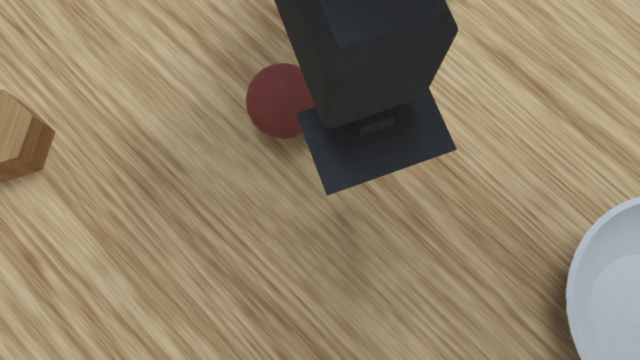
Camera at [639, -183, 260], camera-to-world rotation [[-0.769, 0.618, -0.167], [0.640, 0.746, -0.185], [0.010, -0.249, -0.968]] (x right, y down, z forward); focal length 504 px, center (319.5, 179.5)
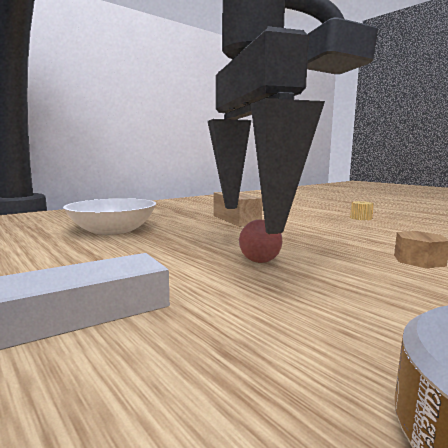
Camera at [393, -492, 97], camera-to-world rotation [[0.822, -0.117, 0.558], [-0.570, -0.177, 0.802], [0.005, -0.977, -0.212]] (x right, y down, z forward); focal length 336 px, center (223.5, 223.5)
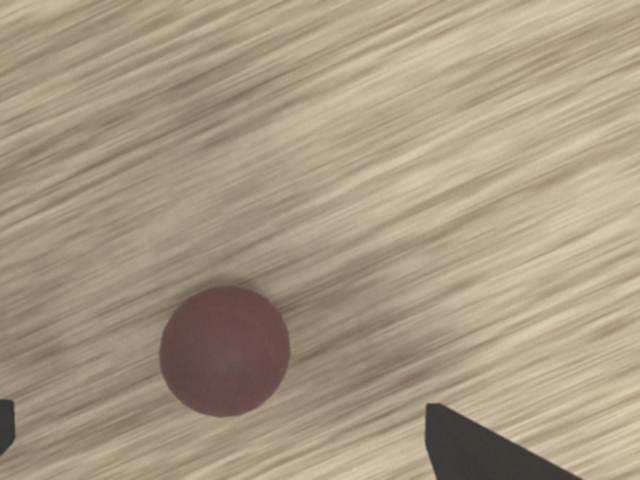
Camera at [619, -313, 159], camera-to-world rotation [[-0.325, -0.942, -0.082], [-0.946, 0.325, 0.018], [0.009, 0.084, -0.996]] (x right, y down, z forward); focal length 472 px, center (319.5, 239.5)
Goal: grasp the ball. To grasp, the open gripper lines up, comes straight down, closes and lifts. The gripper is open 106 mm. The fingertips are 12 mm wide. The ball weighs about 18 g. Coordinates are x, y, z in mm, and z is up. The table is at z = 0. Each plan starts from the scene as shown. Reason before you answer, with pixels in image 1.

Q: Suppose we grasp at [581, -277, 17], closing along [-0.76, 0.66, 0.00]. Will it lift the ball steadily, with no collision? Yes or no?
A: Open fingertips: [183, 91] and [386, 96]
Their height above the table: 17 mm
Way in: clear.
The fingers overlap it by 22 mm from their tips.
Width at the pads: 38 mm
Once gripped, the pads press on it head-on.
Weight: about 18 g
Center of mass: [283, 101], 5 mm horizontally from the middle of where it's gripped
The pads can hold that.
Answer: Yes

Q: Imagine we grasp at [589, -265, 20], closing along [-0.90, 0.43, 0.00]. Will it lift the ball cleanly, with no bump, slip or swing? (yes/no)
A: Open fingertips: [184, 140] and [388, 94]
Their height above the table: 20 mm
Way in: clear.
The fingers overlap it by 18 mm from their tips.
Width at the pads: 37 mm
Once gripped, the pads press on it about 10° from head-on.
Weight: about 18 g
Center of mass: [283, 101], 9 mm horizontally from the middle of where it's gripped
The pads can hold that.
Answer: yes
